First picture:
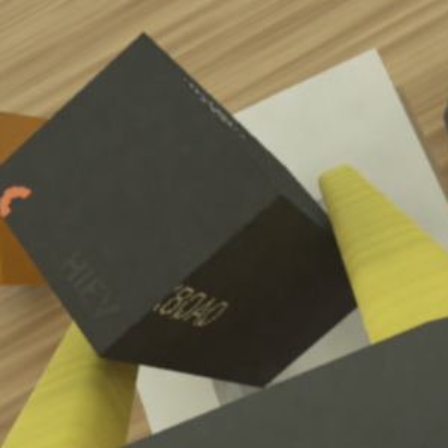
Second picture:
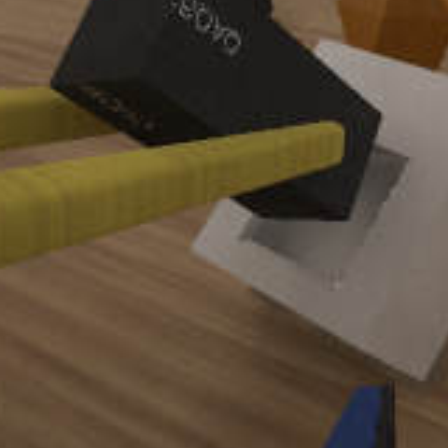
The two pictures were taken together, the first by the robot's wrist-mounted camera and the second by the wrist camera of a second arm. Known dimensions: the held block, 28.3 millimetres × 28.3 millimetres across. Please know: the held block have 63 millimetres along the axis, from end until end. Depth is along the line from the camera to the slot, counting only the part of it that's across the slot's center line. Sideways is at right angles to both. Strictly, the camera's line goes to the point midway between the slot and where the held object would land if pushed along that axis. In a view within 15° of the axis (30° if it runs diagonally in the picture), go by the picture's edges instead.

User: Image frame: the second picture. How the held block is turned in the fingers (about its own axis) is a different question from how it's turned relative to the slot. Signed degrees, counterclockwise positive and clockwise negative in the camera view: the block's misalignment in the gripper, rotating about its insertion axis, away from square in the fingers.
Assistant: 17°
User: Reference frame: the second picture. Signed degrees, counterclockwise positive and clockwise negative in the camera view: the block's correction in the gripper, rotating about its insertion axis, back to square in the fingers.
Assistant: -17°
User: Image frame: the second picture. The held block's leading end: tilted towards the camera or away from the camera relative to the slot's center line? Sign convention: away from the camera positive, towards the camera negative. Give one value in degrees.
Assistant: -4
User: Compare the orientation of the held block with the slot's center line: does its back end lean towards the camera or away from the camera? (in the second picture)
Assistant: Away
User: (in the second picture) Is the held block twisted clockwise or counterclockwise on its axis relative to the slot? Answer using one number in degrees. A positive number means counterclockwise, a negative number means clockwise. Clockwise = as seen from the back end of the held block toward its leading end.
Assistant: 17
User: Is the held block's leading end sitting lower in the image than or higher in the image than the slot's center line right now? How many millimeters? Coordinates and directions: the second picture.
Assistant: Higher, 6.8 mm
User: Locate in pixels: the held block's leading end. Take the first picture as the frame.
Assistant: (275, 275)
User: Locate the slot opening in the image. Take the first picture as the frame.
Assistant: (293, 316)
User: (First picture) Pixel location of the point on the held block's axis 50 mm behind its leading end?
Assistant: (164, 213)
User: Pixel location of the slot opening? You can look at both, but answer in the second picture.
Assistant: (321, 200)
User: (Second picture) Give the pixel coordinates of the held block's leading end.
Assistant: (322, 167)
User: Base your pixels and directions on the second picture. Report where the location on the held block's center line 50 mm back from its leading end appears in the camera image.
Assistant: (171, 56)
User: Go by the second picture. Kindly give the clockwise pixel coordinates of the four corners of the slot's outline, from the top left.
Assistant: (312, 127), (401, 162), (331, 282), (245, 236)
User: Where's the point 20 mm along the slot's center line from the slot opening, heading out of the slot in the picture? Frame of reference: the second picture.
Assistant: (271, 165)
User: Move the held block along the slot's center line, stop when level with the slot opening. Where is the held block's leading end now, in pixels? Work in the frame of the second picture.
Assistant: (336, 178)
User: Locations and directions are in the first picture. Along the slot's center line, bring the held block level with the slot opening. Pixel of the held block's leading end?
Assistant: (283, 281)
